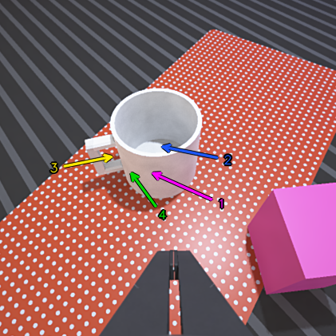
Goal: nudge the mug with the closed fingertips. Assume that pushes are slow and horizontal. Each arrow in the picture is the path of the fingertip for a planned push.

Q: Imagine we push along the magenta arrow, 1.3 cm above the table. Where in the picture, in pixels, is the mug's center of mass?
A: (153, 150)

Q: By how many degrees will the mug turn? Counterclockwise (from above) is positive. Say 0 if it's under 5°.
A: -25
